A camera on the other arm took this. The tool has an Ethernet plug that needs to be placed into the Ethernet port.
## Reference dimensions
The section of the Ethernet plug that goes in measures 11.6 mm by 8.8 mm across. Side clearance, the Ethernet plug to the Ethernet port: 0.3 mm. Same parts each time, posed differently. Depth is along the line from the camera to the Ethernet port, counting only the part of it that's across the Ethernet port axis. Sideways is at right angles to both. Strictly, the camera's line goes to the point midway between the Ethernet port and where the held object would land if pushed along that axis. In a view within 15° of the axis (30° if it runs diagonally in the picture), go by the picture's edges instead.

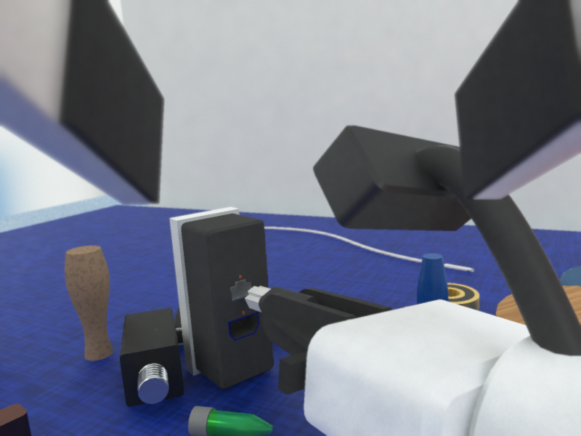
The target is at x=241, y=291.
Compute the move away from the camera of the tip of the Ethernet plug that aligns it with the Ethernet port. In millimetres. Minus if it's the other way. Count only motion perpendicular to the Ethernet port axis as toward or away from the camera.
-3.5
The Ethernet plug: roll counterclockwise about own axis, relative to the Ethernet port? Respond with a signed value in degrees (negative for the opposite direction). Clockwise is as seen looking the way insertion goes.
20
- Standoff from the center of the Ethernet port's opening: 8.4 mm

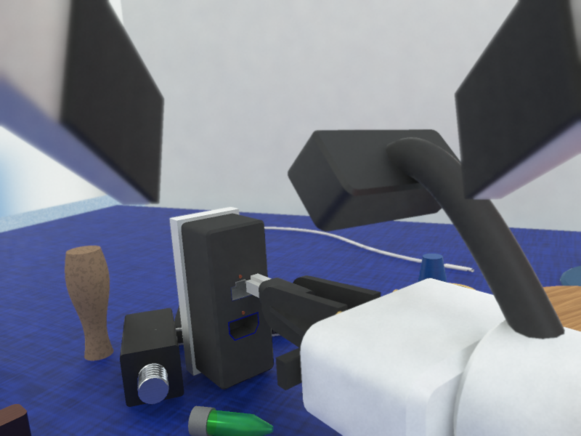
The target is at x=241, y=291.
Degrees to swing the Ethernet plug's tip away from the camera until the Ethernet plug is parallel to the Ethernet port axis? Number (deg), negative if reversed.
0
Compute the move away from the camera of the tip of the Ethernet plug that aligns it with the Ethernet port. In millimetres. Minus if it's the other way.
-6.2
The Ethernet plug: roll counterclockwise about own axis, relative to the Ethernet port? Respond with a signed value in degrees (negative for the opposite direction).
0
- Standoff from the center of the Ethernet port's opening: 0.2 mm

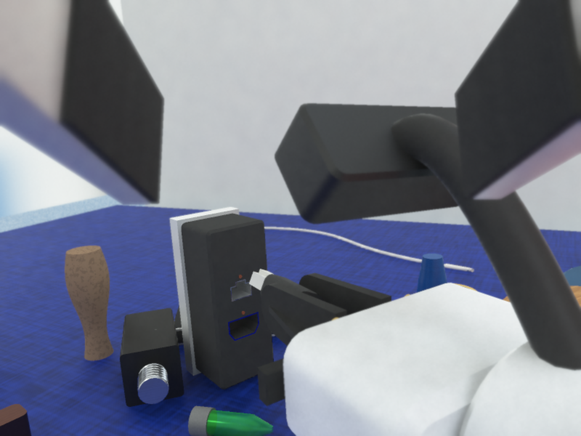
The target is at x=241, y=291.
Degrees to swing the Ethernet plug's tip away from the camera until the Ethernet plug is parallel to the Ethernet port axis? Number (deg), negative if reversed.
-5
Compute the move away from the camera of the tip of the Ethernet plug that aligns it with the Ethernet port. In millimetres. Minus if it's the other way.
6.6
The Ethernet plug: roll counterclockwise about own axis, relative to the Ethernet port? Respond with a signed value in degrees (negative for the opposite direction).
-26
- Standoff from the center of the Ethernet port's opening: 20.3 mm

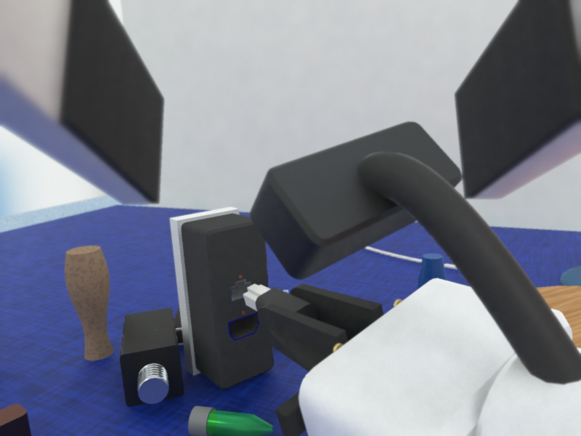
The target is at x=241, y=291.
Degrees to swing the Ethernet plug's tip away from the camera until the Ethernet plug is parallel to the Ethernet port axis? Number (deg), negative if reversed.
-2
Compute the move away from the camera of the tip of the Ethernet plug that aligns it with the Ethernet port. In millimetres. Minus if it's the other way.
1.5
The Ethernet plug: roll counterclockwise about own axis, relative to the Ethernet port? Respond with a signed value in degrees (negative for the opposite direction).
13
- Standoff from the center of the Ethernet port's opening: 13.0 mm

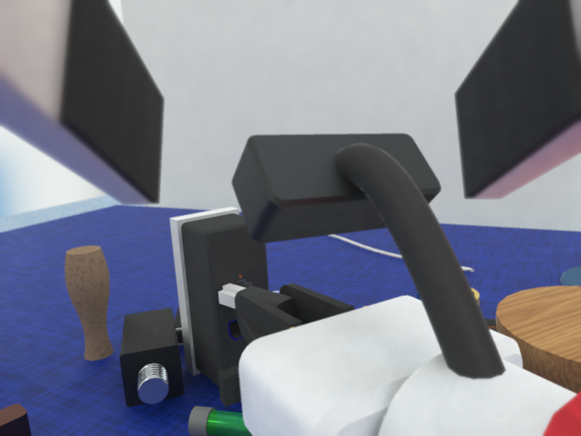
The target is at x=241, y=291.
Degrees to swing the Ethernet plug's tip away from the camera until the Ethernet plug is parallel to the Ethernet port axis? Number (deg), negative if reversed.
7
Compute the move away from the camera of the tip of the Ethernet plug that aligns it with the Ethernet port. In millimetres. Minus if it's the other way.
9.0
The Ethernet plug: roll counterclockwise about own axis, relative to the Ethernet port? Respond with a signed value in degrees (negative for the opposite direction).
0
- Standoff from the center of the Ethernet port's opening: 1.5 mm
